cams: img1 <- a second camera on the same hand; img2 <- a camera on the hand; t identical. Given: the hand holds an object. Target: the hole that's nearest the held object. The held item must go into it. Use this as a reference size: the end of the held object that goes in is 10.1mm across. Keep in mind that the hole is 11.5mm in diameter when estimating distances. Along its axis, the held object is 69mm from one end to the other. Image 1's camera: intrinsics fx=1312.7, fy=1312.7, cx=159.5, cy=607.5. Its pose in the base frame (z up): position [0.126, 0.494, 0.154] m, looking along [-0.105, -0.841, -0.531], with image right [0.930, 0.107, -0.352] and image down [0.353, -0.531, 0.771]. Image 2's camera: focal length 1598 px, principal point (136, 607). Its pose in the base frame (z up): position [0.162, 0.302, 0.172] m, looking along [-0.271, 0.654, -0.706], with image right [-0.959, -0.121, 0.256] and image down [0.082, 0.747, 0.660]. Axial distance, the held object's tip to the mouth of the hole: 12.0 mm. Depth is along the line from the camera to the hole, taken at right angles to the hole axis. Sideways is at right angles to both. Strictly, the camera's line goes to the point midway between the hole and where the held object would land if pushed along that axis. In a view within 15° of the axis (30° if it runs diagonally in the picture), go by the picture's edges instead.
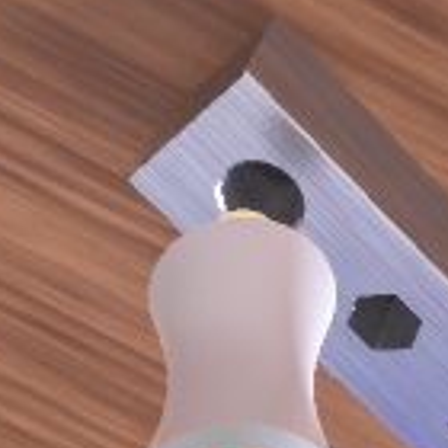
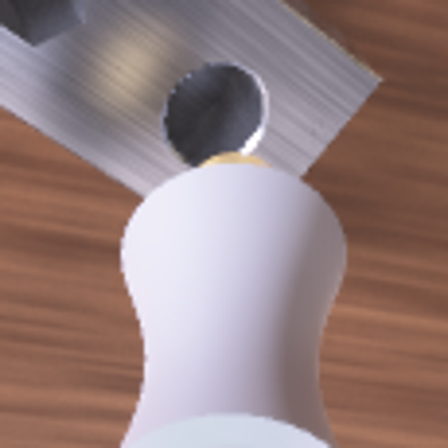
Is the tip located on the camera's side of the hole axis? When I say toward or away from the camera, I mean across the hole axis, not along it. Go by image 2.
No

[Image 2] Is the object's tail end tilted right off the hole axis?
No
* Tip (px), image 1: (242, 243)
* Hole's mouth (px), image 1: (260, 200)
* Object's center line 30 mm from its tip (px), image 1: (240, 395)
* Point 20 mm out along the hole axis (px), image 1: (211, 296)
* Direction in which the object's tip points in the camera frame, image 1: [0.05, -0.76, 0.65]
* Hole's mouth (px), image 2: (215, 116)
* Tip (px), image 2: (234, 191)
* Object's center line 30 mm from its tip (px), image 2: (231, 377)
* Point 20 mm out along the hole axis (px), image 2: (272, 203)
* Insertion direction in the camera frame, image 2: [-0.26, -0.66, 0.71]
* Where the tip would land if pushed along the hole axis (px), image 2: (202, 140)
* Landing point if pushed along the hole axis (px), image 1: (271, 186)

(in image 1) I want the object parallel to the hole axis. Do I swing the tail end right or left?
Left

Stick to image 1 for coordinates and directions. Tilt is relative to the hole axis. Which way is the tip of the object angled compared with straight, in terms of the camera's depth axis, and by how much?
Away from the camera, 11.9°

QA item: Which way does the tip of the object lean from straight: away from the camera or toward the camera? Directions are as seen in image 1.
The tip leans 11.9° away from the camera.
